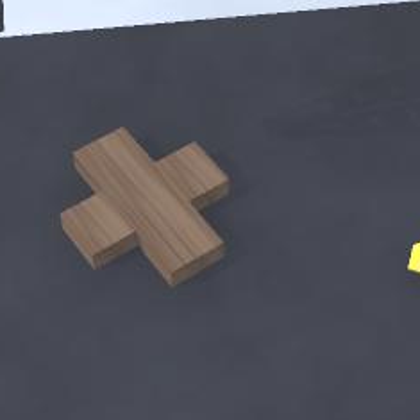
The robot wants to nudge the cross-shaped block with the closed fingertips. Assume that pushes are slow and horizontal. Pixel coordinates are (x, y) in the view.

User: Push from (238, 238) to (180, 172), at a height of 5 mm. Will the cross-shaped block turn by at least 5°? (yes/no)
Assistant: yes
